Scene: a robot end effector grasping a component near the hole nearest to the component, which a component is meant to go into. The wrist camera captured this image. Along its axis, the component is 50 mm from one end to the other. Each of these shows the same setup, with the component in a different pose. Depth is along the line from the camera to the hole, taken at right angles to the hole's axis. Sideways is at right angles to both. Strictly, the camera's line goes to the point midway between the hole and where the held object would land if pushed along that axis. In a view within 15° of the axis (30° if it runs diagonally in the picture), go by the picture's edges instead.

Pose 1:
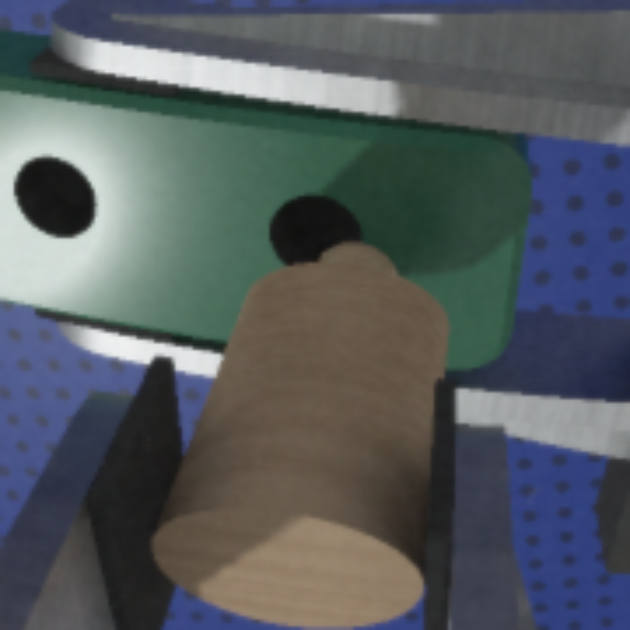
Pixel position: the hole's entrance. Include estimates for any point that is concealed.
(315, 237)

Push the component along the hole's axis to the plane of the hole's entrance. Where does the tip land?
(358, 267)

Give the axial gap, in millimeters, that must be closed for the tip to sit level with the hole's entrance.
2.5 mm

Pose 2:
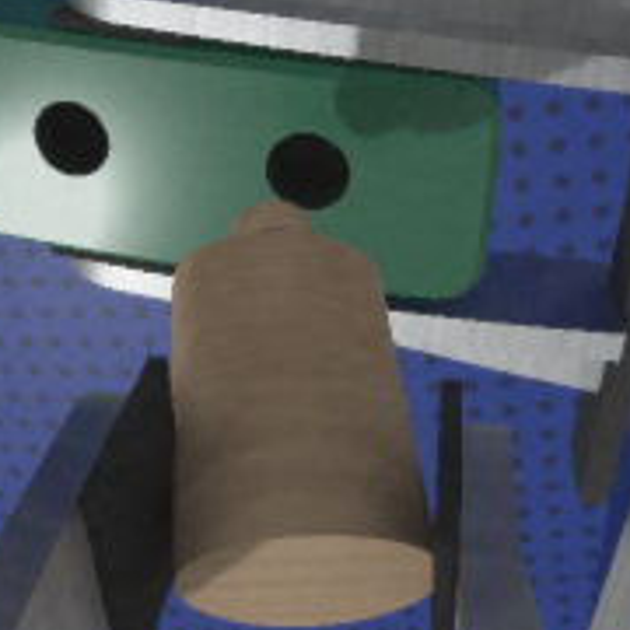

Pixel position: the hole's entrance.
(307, 172)

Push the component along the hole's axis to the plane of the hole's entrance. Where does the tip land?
(297, 168)

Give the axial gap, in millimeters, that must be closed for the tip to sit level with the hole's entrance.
18.9 mm

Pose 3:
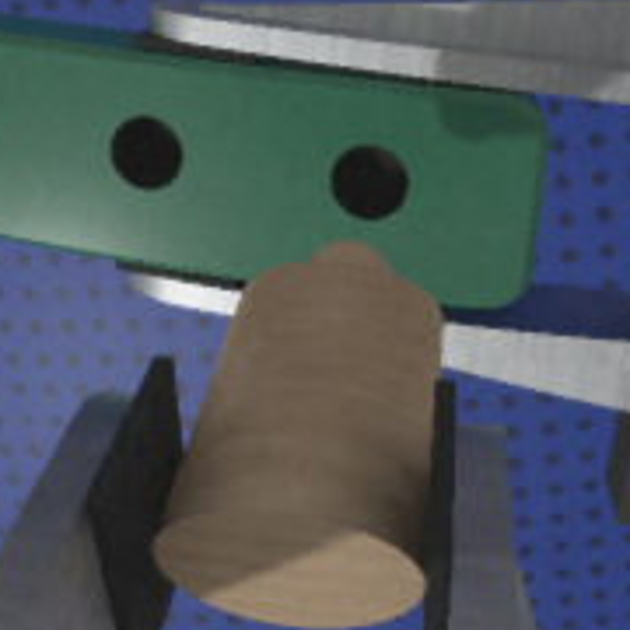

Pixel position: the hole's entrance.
(369, 183)

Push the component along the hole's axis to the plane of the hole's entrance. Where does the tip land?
(370, 206)

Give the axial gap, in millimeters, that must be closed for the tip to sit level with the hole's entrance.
28.7 mm

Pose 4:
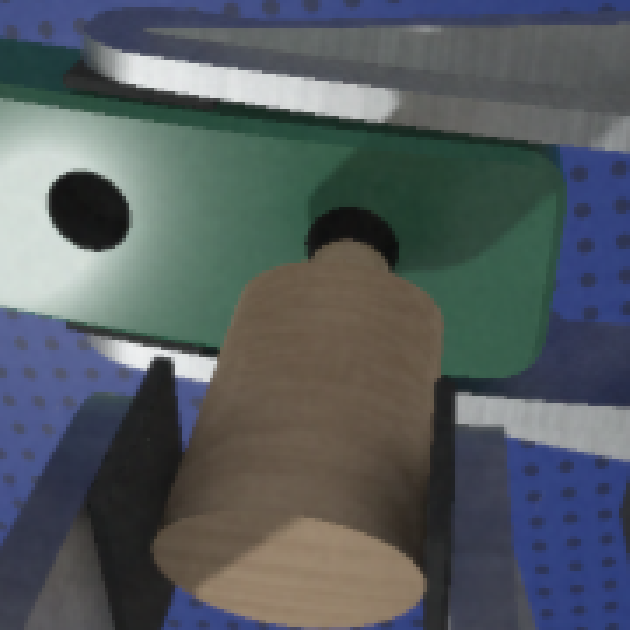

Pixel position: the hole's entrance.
(352, 248)

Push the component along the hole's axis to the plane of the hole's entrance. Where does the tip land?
(352, 263)

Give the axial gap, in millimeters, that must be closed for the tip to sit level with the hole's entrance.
2.9 mm

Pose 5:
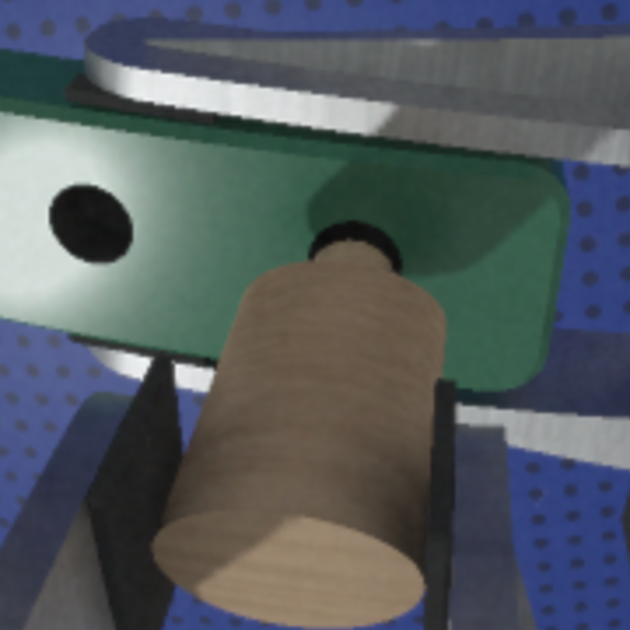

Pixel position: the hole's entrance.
(354, 262)

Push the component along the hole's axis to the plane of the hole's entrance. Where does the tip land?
(354, 266)

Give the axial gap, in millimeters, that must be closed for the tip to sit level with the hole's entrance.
2.1 mm

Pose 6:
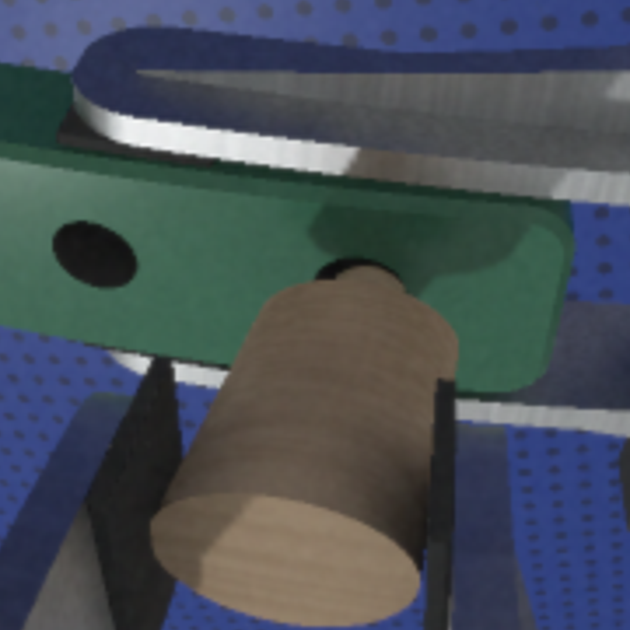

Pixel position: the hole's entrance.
(358, 291)

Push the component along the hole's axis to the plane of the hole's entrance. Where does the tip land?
(370, 292)

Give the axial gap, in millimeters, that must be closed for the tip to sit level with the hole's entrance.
1.7 mm

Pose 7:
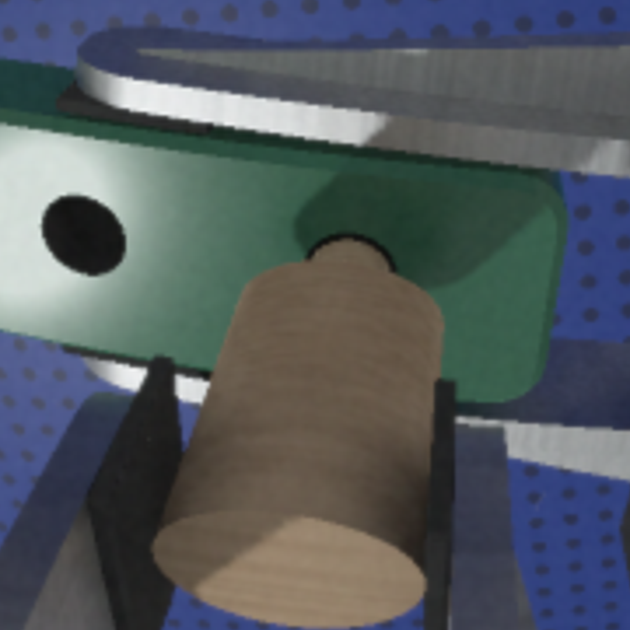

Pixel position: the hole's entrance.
(349, 274)

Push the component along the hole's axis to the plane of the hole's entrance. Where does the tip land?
(349, 274)

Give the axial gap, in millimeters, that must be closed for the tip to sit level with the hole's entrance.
0.1 mm

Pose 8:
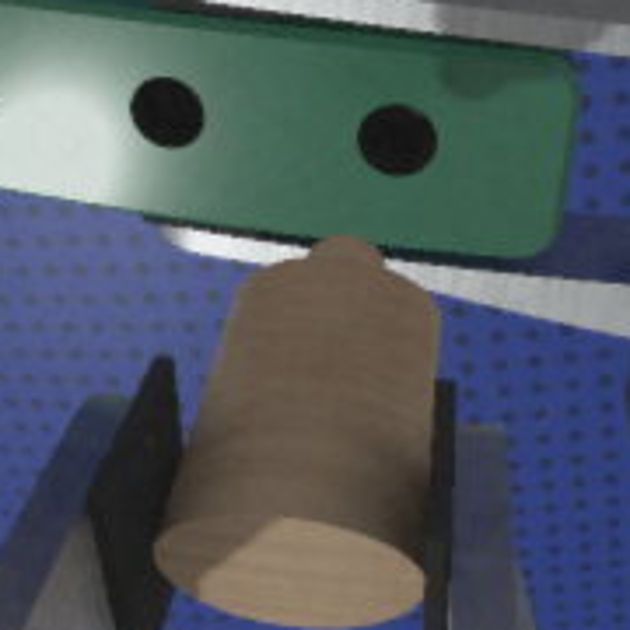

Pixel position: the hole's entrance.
(397, 140)

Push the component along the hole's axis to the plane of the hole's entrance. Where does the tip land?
(367, 164)

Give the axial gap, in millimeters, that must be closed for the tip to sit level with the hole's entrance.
28.4 mm
